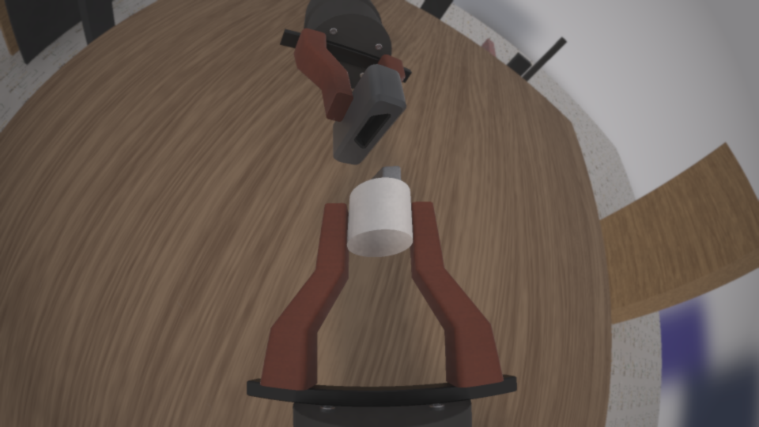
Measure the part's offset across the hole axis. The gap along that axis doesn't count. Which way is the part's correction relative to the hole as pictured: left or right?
Left
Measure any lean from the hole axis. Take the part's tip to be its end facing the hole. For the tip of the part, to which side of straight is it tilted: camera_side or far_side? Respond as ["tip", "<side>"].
["tip", "far_side"]
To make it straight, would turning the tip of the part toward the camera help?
Yes
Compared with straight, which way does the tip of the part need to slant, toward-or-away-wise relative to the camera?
Toward the camera
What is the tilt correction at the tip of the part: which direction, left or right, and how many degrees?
Left, 5.5°
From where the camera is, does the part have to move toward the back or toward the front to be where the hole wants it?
front
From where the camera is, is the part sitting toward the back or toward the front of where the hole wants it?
back
